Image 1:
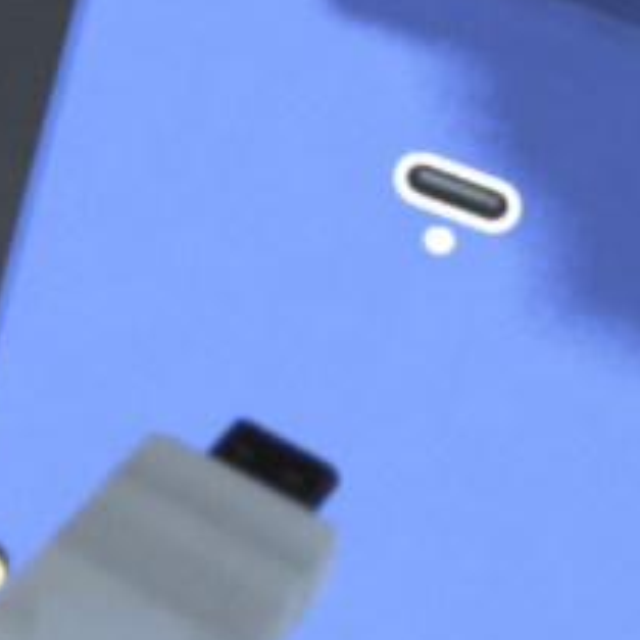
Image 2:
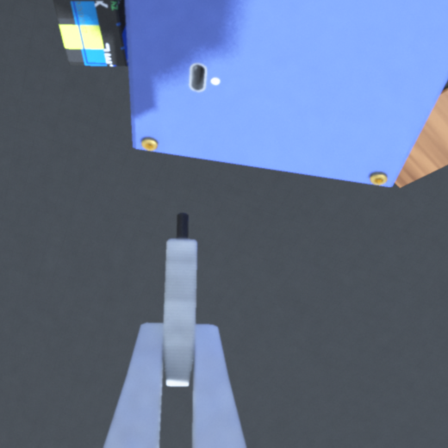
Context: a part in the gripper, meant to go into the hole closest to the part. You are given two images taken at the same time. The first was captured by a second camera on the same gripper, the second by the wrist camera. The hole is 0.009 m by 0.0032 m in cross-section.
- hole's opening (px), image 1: (457, 192)
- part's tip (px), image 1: (286, 452)
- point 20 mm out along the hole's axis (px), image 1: (406, 306)
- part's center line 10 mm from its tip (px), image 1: (215, 535)
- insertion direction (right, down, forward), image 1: [0.29, -0.44, 0.85]
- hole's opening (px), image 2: (197, 77)
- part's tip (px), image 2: (182, 219)
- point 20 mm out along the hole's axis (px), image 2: (185, 140)
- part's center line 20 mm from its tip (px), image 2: (180, 307)
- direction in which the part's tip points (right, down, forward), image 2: [0.02, -0.93, 0.36]
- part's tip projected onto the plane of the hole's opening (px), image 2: (207, 88)
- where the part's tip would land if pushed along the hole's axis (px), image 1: (406, 204)
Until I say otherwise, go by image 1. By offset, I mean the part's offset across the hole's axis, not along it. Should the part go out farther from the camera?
No
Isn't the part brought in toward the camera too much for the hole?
No
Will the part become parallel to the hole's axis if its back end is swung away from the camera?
no
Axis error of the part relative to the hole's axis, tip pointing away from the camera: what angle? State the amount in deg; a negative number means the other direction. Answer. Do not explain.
-9
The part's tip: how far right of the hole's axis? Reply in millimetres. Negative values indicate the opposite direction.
-3
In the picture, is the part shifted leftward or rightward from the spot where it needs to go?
It's shifted leftward.
